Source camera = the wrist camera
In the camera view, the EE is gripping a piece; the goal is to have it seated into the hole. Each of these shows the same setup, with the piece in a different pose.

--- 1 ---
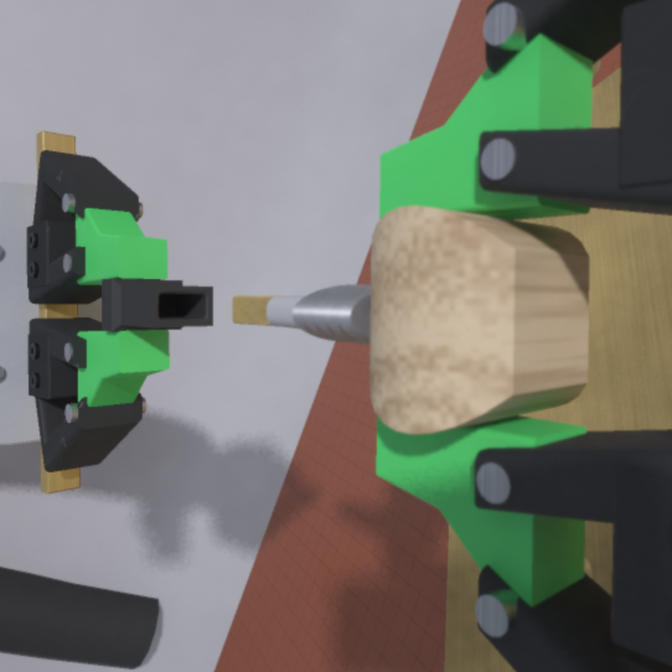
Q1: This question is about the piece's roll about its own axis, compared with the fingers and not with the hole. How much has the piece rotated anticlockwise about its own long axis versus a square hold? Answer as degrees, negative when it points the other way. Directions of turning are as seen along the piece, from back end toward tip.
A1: 0
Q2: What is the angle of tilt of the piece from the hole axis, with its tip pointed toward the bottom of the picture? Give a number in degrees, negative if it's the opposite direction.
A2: 0
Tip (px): (256, 309)
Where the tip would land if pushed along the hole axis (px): (183, 306)

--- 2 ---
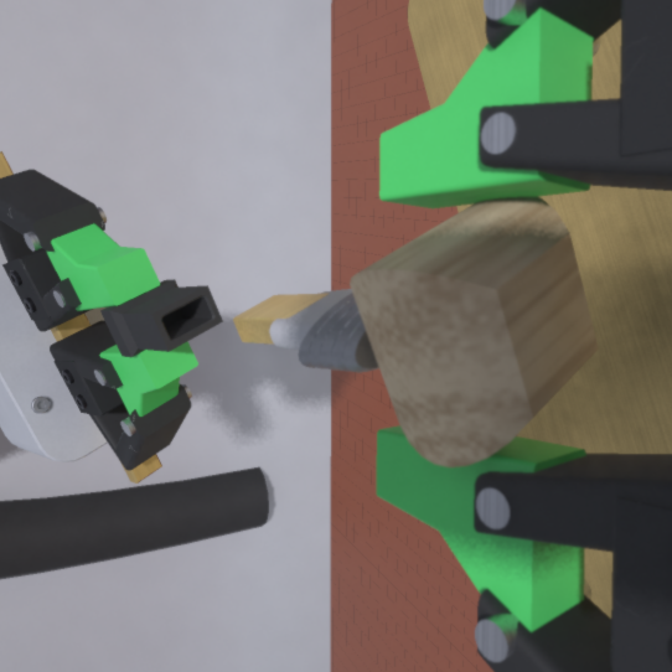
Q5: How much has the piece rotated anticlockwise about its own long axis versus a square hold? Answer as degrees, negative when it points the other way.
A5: 25
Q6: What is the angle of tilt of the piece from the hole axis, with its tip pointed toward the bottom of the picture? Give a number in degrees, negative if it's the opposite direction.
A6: 0
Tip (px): (258, 318)
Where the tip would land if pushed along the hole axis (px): (189, 317)

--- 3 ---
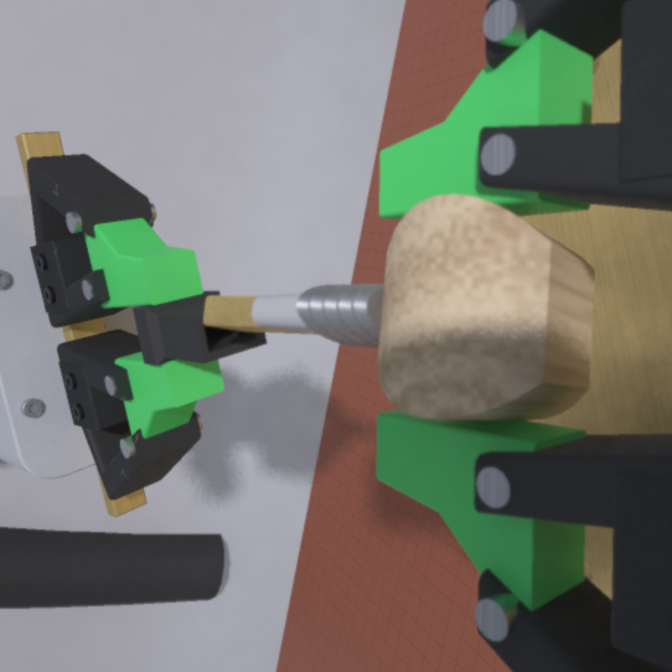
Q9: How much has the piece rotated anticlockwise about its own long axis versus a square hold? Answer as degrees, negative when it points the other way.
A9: -9
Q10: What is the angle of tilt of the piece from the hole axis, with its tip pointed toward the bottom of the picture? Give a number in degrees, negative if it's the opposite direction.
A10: 2
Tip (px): (226, 314)
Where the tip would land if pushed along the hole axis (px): (206, 313)

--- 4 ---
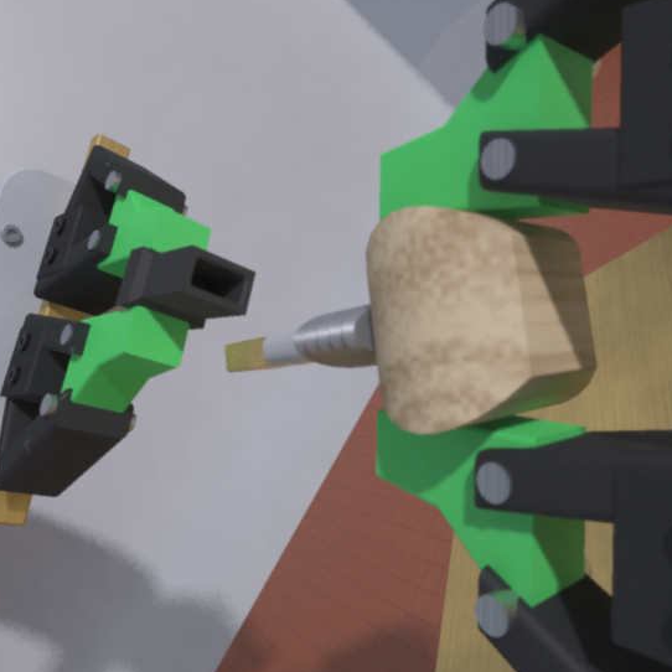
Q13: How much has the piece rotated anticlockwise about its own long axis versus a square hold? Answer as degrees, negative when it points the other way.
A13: 0
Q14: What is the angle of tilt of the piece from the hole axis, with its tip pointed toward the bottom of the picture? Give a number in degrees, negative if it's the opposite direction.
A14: 5
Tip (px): (248, 357)
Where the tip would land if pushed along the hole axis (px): (233, 357)

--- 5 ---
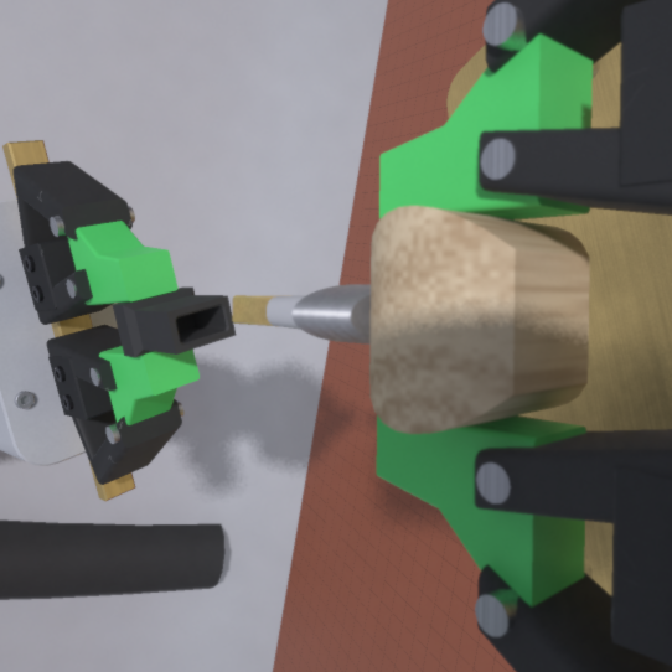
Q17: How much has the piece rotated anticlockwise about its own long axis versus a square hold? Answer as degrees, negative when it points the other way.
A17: 0
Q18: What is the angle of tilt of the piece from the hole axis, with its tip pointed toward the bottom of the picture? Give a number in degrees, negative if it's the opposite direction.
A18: 0
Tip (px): (256, 309)
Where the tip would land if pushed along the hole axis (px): (200, 307)

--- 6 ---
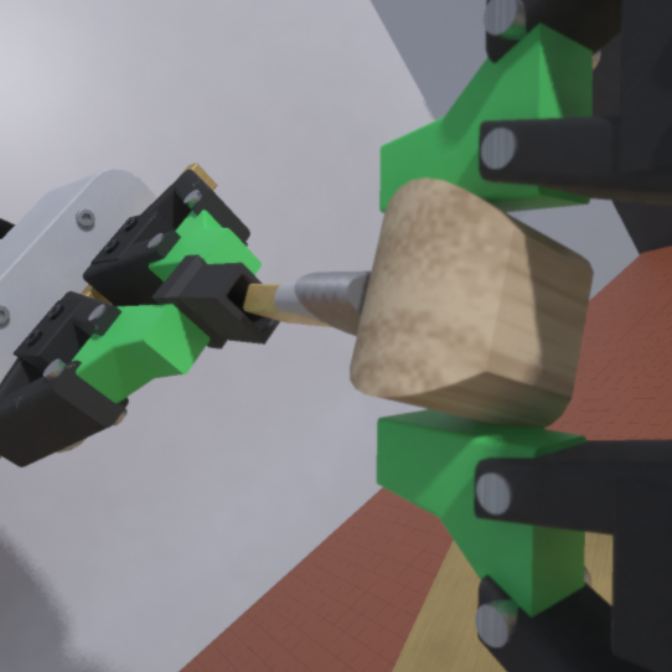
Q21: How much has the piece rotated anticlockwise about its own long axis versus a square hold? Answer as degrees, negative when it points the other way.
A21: -15
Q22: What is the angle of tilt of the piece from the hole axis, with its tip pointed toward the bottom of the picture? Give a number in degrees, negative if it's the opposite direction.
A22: -1
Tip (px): (269, 304)
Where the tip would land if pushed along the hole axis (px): (253, 303)

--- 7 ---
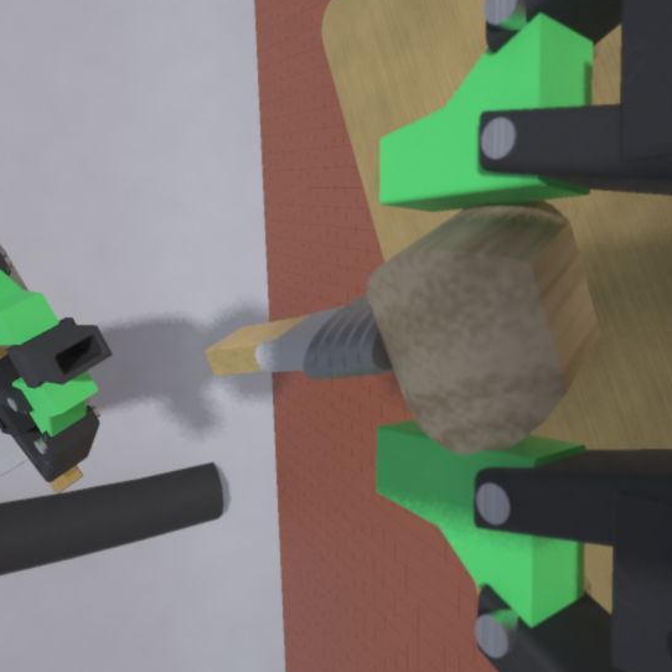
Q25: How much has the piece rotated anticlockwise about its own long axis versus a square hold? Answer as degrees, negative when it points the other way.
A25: 22
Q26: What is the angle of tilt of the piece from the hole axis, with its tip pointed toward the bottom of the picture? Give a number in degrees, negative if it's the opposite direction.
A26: 8
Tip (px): (228, 351)
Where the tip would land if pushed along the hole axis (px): (72, 342)

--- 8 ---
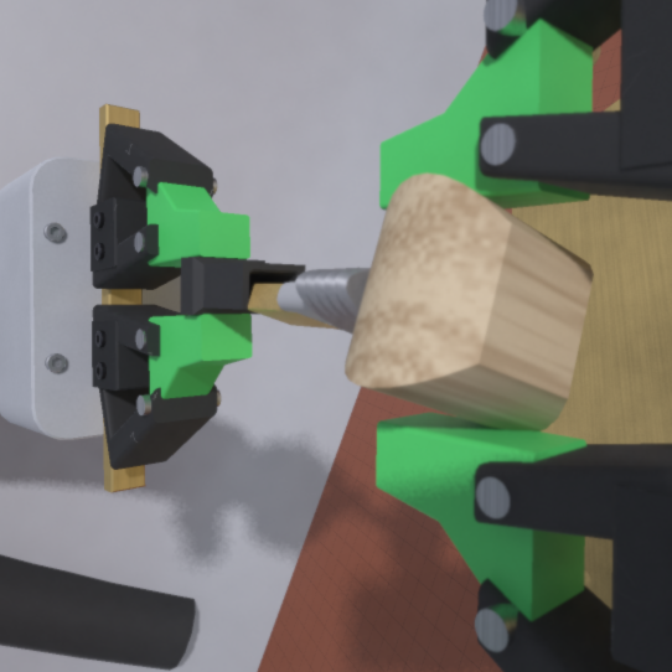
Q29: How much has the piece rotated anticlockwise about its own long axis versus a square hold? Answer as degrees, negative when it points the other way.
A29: -18
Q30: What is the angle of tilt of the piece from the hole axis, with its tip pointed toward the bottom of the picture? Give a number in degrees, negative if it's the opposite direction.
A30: 0
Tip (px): (273, 305)
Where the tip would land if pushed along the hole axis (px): (267, 304)
